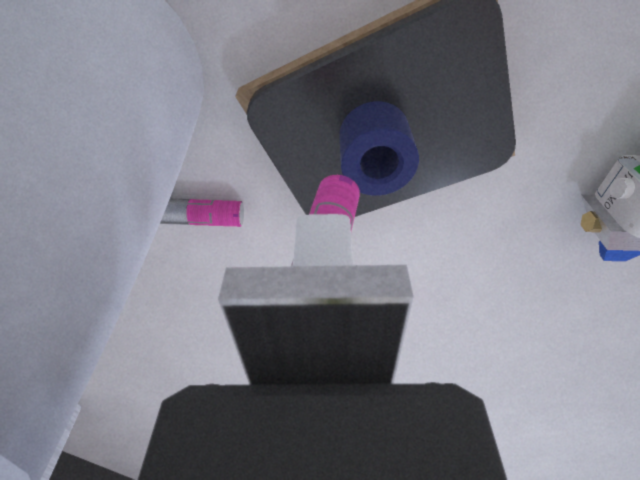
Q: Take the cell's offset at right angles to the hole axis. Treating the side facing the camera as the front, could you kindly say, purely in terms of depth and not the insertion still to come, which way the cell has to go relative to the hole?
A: Toward the back

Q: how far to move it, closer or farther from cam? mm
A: farther, 5 mm

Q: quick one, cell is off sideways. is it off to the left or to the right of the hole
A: to the left

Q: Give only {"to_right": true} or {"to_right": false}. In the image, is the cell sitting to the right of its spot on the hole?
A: {"to_right": false}

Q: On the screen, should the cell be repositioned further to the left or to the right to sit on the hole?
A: It should be repositioned further to the right.

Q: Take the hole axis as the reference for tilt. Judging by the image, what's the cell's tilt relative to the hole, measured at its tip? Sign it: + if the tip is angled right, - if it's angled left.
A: 12°
